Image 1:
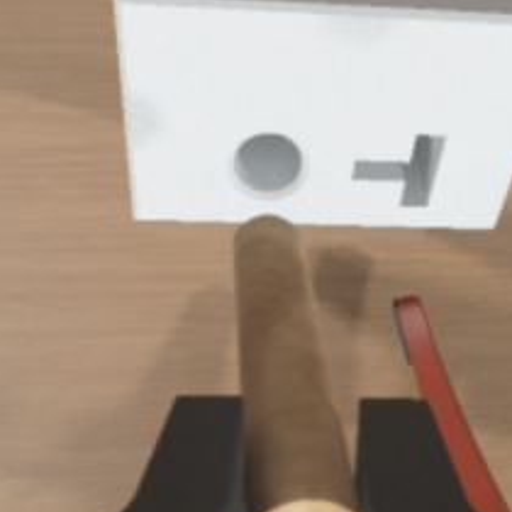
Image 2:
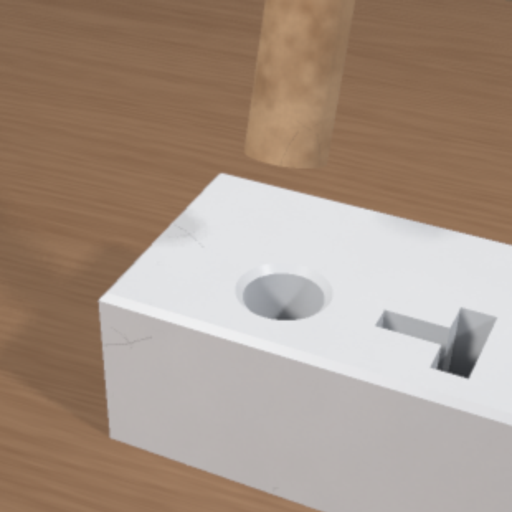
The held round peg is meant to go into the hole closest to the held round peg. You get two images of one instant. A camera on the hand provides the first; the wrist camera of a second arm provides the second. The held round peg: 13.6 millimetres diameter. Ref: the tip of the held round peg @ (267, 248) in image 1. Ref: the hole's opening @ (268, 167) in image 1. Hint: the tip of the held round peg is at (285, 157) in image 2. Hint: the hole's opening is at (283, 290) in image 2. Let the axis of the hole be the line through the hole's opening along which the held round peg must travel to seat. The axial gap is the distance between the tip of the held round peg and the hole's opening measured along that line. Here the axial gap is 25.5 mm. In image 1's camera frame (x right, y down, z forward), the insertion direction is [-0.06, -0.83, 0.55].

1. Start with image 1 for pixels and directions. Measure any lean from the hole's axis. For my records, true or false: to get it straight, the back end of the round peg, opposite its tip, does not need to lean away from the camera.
False
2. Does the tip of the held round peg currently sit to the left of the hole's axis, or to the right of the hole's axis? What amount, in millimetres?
Left, 1.3 mm
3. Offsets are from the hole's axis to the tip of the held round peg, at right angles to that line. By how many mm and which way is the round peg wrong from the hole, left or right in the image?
1.3 mm left
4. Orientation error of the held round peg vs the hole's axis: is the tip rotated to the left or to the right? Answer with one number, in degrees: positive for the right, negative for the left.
-2
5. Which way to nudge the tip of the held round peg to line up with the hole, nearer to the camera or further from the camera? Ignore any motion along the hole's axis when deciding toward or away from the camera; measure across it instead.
Further
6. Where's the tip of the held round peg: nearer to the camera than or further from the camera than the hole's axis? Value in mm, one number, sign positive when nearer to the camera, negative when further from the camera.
1.1
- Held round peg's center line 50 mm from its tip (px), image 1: (287, 395)
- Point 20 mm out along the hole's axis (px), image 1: (273, 232)
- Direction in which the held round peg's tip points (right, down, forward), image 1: [-0.08, -0.63, 0.77]
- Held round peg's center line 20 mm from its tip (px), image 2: (305, 29)
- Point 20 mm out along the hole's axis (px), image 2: (289, 191)
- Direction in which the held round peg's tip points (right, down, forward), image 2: [-0.13, 0.90, 0.42]
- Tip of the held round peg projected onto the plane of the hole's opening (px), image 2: (278, 286)
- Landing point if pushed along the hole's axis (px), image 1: (261, 163)
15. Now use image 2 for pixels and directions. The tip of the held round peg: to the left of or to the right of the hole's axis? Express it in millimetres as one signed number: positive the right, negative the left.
-1.0
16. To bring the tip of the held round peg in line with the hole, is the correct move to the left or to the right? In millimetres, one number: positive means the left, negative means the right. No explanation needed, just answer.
-1.0
